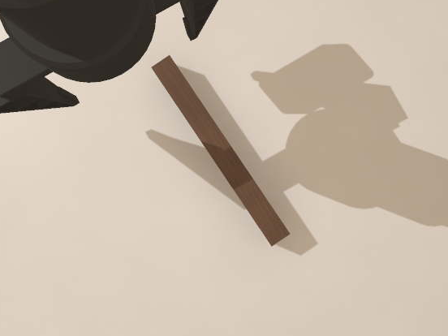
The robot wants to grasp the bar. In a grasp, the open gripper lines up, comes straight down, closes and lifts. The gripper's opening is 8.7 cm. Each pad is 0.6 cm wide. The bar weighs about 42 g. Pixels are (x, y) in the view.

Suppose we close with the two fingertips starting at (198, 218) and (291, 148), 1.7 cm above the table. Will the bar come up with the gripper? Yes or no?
Yes
